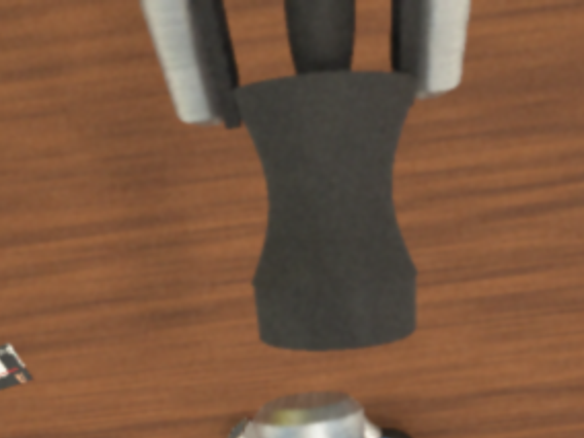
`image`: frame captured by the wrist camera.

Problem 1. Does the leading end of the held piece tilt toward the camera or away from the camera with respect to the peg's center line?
away
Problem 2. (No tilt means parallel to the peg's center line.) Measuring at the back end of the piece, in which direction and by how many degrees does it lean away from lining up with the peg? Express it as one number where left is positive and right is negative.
-2°
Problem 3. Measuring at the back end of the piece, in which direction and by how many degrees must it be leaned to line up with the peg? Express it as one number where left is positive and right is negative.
+2°
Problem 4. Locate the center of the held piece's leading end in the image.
(337, 332)
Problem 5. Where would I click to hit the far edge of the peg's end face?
(306, 392)
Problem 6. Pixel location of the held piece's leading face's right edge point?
(414, 327)
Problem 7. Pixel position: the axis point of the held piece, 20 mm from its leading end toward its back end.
(329, 191)
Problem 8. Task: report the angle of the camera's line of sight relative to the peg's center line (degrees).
79
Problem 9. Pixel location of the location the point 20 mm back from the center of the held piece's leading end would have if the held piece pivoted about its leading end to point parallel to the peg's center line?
(323, 193)
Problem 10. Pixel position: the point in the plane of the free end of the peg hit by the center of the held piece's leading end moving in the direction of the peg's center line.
(343, 393)
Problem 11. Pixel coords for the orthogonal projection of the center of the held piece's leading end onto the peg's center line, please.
(298, 338)
